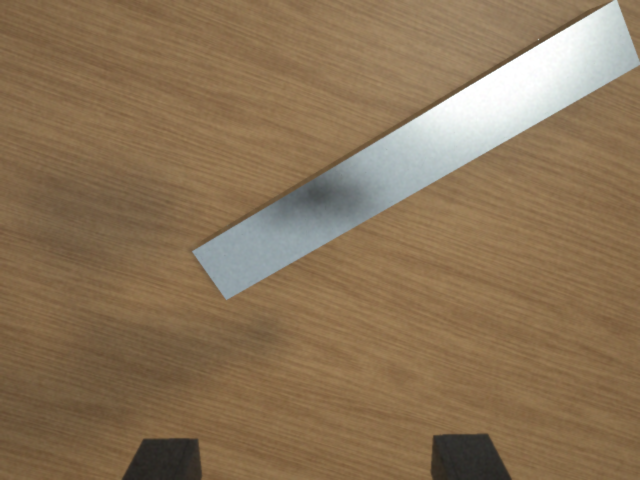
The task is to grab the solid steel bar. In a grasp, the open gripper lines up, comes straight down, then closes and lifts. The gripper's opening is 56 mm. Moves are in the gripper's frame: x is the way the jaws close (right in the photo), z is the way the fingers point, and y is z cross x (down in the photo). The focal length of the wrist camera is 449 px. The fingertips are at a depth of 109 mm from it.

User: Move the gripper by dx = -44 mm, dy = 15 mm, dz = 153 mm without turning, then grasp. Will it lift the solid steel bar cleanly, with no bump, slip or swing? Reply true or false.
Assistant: false
